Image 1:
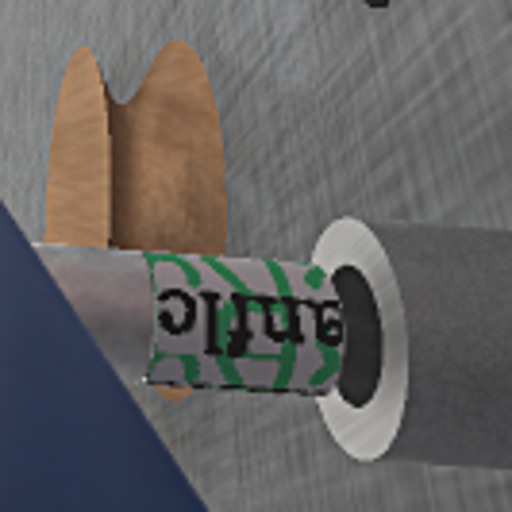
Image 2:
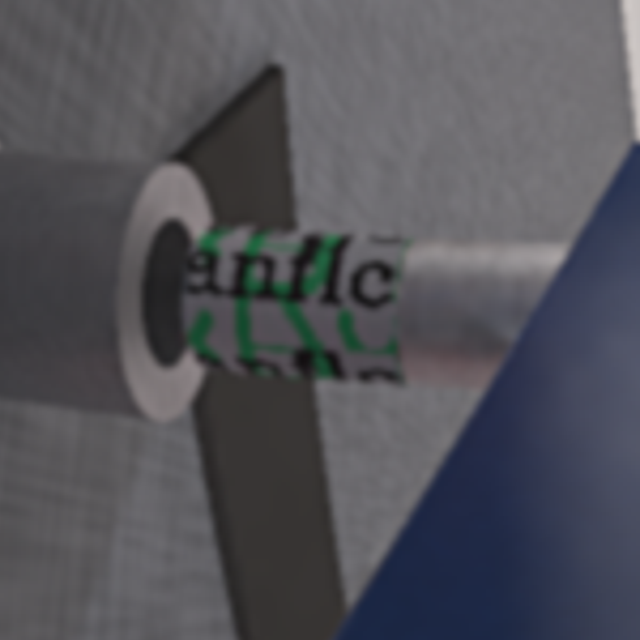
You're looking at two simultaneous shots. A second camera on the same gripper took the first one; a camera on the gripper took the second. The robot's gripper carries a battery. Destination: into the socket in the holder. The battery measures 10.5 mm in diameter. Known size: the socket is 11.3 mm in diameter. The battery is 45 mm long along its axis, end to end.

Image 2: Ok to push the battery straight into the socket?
Yes. It's lined up and straight, so push it straight in.
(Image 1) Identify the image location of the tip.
(319, 328)
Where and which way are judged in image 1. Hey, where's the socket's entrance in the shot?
(350, 334)
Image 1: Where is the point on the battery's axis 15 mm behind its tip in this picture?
(143, 316)
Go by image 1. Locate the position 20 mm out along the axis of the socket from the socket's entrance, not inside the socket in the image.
(115, 317)
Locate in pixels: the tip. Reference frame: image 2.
(206, 297)
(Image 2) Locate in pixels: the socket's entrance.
(171, 293)
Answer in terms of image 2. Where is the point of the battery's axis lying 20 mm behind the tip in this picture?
(477, 315)
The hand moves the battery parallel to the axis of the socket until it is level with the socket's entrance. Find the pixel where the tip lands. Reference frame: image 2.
(172, 294)
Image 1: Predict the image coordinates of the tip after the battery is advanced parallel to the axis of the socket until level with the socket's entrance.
(350, 331)
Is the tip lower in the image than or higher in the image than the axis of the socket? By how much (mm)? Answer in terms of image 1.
higher, 0.3 mm
